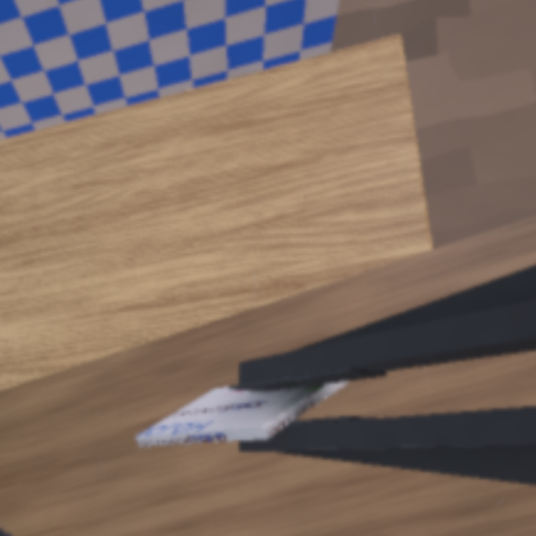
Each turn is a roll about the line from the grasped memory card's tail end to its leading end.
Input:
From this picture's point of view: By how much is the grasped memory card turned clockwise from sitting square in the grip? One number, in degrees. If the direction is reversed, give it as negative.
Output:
-27
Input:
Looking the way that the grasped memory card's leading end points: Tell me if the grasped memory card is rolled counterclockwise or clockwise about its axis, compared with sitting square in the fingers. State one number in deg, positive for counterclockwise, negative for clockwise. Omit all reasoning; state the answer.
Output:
27
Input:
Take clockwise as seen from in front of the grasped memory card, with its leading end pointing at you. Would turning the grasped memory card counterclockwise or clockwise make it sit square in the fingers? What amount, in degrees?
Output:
Counterclockwise, 27°
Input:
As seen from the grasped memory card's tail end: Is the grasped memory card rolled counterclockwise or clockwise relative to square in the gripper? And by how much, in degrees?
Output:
Counterclockwise, 27°
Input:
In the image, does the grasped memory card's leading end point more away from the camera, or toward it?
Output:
Away
